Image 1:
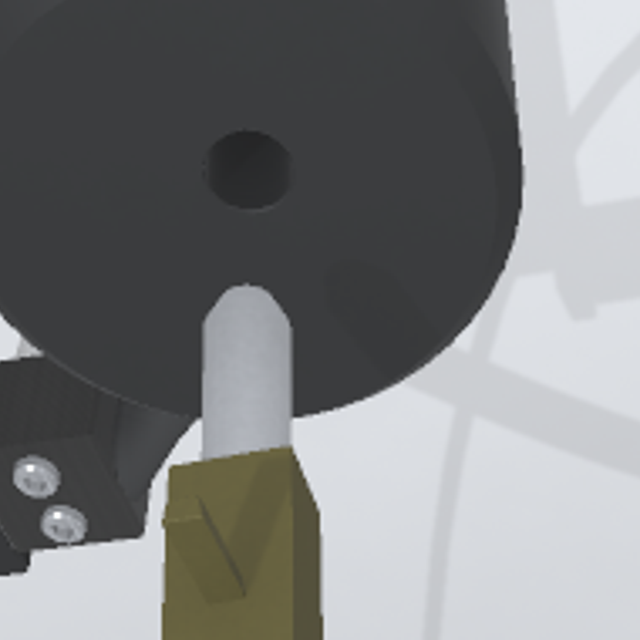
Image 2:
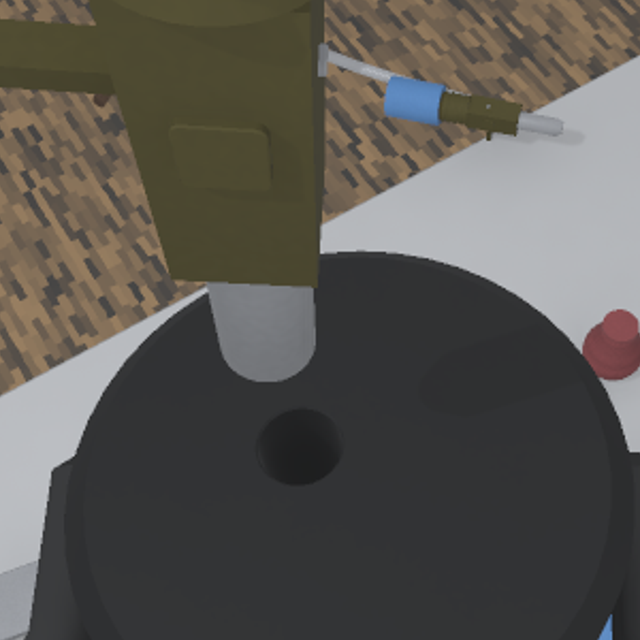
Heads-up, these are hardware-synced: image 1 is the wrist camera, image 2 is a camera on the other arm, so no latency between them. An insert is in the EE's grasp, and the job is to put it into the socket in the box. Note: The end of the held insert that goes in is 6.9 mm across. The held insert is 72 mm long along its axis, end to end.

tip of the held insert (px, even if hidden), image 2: [270, 355]
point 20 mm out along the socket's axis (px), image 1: [247, 343]
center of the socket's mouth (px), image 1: [249, 172]
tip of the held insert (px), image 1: [247, 306]

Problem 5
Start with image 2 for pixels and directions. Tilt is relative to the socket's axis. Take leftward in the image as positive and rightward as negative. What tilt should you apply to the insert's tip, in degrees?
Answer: -5°
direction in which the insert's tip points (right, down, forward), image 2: [-0.09, 0.40, 0.91]
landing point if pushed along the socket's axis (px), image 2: [298, 445]

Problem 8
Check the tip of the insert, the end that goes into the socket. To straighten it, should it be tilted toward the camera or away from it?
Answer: Toward the camera

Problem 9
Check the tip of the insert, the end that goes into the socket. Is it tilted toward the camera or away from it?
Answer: Away from it
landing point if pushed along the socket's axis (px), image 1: [248, 171]
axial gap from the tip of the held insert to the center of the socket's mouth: 16.1 mm
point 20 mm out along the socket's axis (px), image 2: [263, 328]
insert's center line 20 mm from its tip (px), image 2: [248, 191]
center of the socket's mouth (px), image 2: [299, 445]
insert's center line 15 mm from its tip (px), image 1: [246, 460]

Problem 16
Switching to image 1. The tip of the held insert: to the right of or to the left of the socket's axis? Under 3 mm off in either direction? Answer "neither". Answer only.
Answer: neither
